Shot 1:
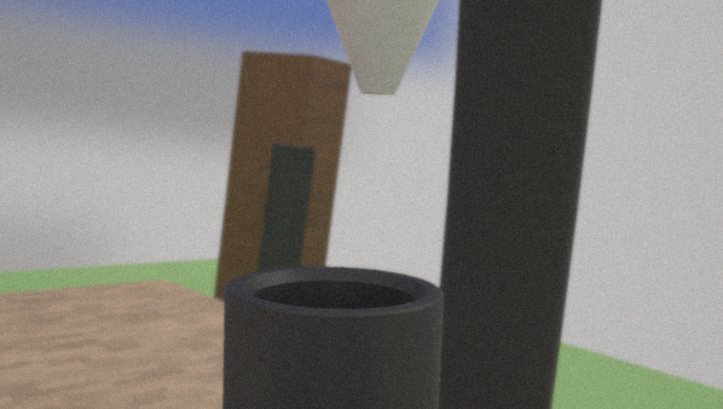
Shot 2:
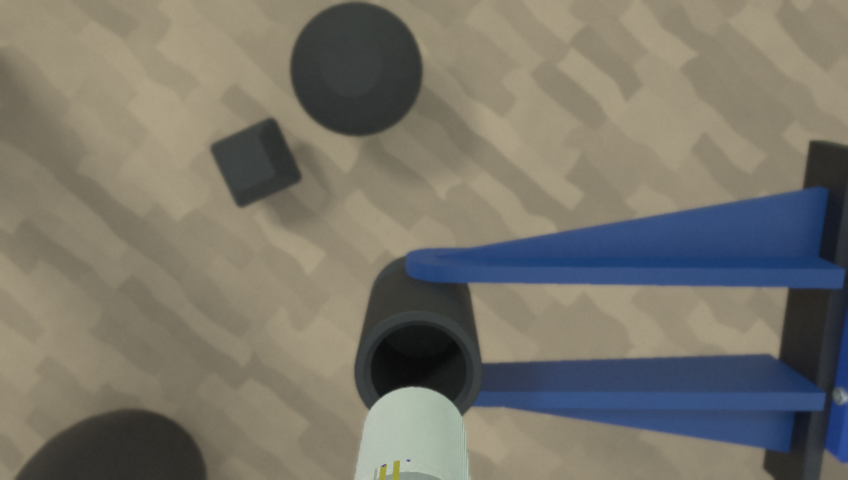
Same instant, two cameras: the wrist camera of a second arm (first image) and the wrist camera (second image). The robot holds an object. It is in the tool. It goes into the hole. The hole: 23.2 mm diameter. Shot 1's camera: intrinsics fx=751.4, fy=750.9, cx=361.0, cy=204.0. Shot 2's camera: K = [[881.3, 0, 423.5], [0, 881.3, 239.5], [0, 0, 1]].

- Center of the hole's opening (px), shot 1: [334, 286]
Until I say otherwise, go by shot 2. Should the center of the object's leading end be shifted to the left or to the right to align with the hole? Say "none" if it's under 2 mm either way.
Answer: none
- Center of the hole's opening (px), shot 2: [418, 373]
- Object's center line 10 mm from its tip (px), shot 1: [380, 20]
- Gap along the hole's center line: 27.4 mm
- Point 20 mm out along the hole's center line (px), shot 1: [339, 145]
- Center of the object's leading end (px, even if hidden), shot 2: [415, 398]
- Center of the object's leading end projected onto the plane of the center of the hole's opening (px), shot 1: [370, 286]
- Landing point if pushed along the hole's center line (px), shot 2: [417, 352]
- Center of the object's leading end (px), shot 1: [377, 93]
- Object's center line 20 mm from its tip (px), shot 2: [413, 441]
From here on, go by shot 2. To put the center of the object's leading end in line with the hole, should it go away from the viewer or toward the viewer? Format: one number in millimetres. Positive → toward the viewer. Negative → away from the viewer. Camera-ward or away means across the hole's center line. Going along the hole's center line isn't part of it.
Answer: -5.2
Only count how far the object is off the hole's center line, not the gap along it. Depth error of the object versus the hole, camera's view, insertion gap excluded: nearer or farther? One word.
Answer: nearer
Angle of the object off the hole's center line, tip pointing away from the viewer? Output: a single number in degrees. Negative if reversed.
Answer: 0
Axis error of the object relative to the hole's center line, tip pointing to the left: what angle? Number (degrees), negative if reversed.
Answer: 0
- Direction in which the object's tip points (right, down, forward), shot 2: [0.01, -0.22, 0.98]
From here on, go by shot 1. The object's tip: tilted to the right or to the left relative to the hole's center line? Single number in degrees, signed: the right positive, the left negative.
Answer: 0
